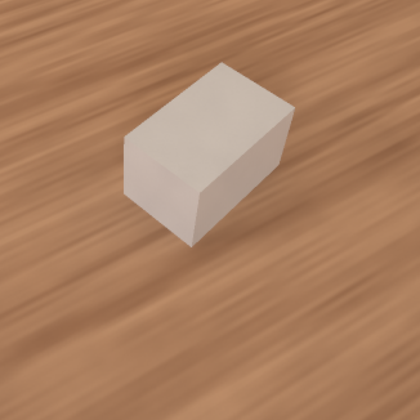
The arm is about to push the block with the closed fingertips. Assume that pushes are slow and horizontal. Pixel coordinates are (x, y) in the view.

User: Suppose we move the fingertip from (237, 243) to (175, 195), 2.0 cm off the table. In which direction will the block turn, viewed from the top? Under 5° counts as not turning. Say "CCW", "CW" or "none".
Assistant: CW
